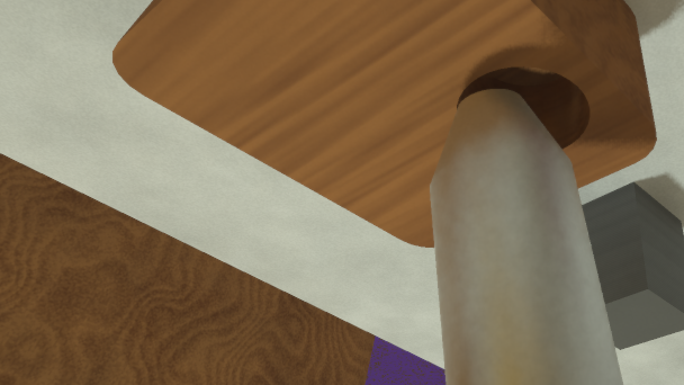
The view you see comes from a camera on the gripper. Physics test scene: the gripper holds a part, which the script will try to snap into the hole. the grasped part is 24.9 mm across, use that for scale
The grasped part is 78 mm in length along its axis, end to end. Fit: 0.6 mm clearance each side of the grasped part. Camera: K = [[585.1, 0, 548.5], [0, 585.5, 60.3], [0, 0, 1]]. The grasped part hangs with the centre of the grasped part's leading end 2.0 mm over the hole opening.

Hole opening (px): x=523, y=115
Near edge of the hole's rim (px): x=528, y=66
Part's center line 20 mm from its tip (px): x=506, y=207
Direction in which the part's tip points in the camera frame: [-0.19, -0.81, 0.55]
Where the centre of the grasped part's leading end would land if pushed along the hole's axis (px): x=491, y=99
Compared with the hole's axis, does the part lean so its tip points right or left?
Left
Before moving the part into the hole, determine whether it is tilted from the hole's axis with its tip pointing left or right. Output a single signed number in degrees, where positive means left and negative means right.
12
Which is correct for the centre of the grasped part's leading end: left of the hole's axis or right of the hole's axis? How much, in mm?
6.4 mm left
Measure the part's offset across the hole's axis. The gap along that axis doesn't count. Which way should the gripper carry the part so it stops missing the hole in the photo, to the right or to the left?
It should carry it to the right.
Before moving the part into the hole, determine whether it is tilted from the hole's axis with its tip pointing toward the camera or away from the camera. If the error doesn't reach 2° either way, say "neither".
Toward
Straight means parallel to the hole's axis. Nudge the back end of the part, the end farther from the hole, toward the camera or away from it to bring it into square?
Toward the camera
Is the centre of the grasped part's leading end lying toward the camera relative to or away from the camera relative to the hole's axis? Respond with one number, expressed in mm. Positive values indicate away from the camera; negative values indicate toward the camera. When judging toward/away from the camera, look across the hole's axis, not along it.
-4.0
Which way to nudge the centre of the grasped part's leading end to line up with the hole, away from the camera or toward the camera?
Away
